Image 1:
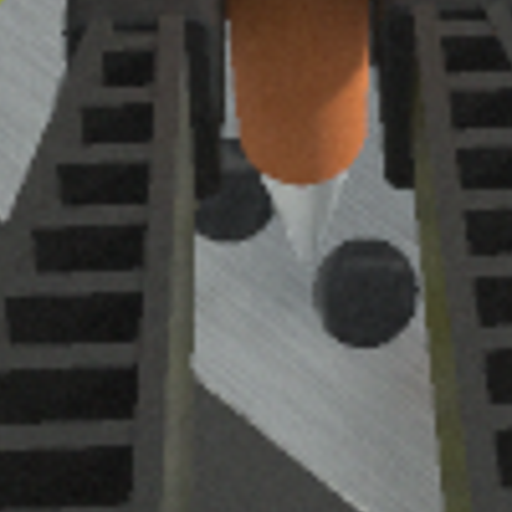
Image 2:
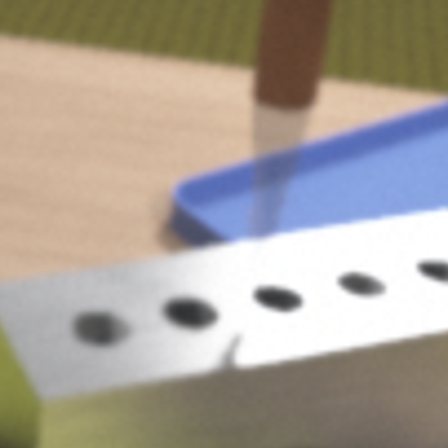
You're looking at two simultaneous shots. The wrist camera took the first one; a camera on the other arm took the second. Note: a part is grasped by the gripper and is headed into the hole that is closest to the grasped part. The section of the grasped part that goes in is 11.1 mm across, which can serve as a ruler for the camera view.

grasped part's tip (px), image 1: (306, 251)
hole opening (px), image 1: (365, 292)
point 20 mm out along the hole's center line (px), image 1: (336, 249)
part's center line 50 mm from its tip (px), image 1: (300, 75)
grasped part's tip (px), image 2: (255, 282)
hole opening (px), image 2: (278, 298)
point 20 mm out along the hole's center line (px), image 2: (294, 216)
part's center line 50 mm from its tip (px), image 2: (293, 38)
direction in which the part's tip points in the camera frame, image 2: [-0.06, 0.91, 0.42]
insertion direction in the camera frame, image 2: [-0.05, 0.82, 0.57]
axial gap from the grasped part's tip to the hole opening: 5.7 mm
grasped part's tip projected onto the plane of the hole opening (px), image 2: (251, 305)
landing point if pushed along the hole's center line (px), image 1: (315, 263)
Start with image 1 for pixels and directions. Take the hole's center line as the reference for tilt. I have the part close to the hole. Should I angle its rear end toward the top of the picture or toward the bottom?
Bottom
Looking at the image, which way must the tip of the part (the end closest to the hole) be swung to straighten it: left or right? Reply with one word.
right
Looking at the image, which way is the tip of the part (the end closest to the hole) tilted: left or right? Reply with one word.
left
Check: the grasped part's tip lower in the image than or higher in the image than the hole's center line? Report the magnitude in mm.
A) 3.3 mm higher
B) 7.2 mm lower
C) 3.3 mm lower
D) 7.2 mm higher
A
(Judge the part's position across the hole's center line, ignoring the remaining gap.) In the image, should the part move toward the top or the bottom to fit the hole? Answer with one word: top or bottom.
bottom
